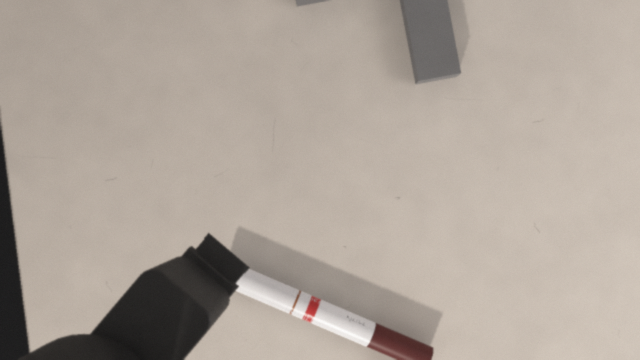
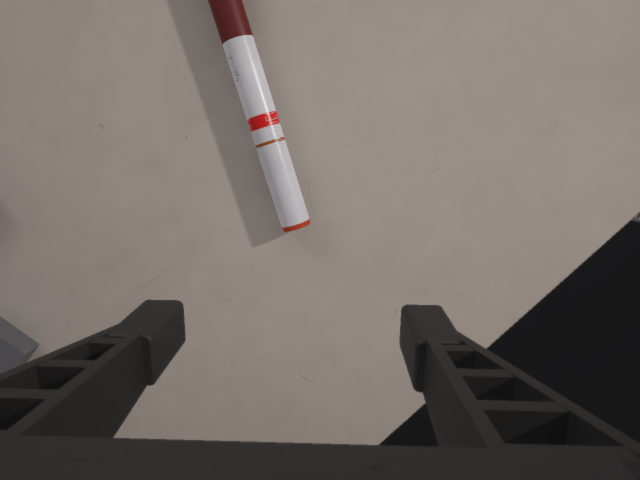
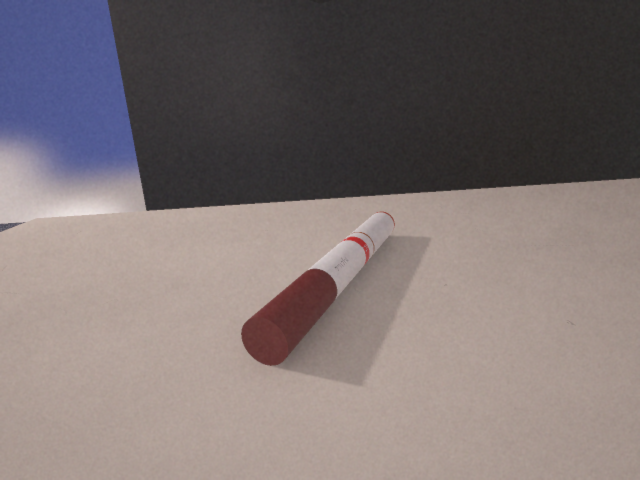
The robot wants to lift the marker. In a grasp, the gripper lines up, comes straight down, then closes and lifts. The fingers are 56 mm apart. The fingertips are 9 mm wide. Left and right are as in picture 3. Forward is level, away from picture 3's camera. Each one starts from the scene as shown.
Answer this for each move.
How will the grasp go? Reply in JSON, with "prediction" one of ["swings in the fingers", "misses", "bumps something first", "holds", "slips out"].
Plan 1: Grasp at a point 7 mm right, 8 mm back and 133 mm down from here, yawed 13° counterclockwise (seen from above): {"prediction": "holds"}
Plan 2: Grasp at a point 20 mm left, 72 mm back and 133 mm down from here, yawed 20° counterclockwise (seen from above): {"prediction": "holds"}
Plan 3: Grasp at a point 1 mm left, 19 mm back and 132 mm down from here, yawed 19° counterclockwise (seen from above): {"prediction": "holds"}
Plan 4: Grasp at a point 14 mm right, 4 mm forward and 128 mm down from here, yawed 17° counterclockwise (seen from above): {"prediction": "misses"}
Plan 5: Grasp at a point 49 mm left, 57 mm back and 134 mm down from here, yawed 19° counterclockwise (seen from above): {"prediction": "bumps something first"}
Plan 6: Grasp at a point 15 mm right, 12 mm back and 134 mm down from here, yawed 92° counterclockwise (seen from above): {"prediction": "bumps something first"}
